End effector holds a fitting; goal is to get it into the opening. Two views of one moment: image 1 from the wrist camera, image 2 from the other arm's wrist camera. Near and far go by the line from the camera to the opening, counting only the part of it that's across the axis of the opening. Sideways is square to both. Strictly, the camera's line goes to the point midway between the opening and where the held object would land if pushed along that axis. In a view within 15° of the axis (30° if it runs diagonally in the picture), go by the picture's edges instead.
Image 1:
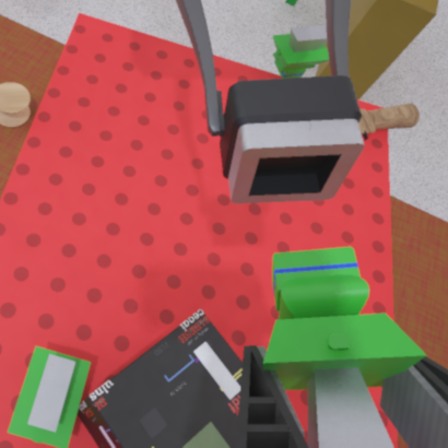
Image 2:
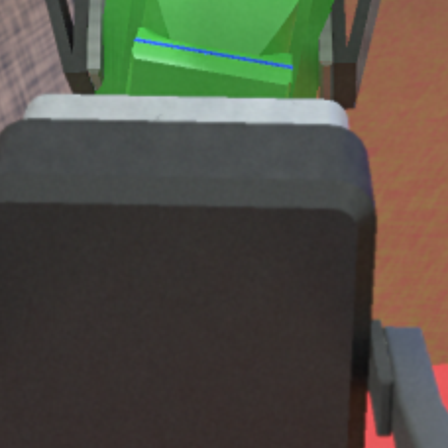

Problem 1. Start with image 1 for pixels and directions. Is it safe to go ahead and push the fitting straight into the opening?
No. Turn the fitting 9.4° clockwise, as seen from its back end. Then push it straight in.
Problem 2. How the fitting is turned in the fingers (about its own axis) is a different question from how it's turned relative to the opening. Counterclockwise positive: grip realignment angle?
-12.9°
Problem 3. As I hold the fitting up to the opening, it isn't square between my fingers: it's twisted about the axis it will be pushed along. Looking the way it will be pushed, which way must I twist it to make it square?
Clockwise
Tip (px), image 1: (309, 262)
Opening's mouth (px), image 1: (291, 176)
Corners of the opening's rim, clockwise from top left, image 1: (259, 157), (341, 154), (320, 193), (248, 195)
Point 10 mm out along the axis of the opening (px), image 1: (297, 206)
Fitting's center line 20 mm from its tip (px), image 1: (323, 337)
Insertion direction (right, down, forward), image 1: [-0.01, -0.87, 0.49]
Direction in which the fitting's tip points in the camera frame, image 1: [-0.01, -0.87, 0.49]
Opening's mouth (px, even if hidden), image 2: (187, 241)
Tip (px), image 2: (198, 141)
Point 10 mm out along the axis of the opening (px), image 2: (192, 199)
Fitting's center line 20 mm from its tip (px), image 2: (206, 83)
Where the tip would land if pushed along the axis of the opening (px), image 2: (185, 243)
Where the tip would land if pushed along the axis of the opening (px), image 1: (292, 177)
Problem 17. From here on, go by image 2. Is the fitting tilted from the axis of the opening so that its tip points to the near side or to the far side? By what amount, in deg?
0.3° to the near side
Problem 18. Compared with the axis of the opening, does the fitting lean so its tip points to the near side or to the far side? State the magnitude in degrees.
0.3° to the near side
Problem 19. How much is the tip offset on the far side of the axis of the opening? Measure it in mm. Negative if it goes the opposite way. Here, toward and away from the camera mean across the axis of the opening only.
0.3
